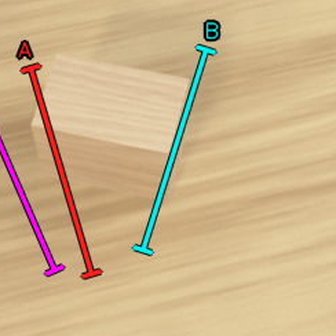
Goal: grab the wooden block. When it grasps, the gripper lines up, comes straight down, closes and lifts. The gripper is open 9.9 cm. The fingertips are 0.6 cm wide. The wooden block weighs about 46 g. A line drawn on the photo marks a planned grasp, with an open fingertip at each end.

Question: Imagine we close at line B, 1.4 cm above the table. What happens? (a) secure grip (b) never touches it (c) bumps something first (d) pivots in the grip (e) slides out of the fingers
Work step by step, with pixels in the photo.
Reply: Open fingertips: (143, 250) and (206, 49)
Way in: clear.
The fingers overlap it by 2.5 cm from their tips.
Width at the pads: 3.4 cm
Once gripped, the pads press on it head-on.
Weight: about 46 g
Center of mass: (113, 128), 2.6 cm horizontally from the middle of where it's gripped
The pads can hold that.
Answer: a
